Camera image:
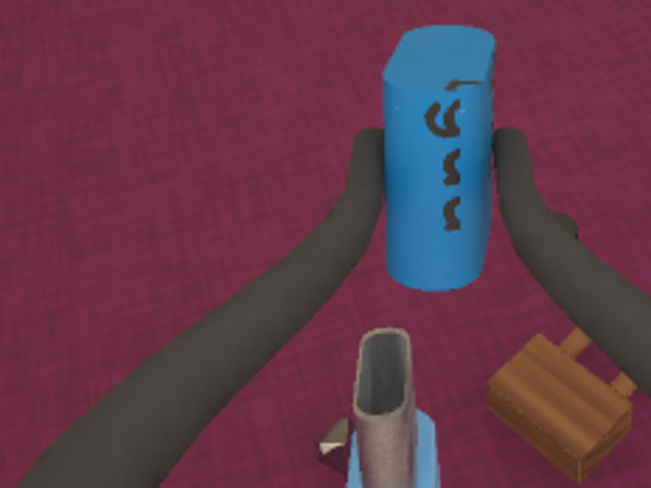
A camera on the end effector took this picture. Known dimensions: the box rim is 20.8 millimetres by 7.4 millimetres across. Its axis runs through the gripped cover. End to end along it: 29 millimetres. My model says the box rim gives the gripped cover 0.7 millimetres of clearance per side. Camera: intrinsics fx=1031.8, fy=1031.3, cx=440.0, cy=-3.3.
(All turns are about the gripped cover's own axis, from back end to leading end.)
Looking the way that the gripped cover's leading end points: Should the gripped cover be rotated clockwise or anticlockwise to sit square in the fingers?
Anticlockwise
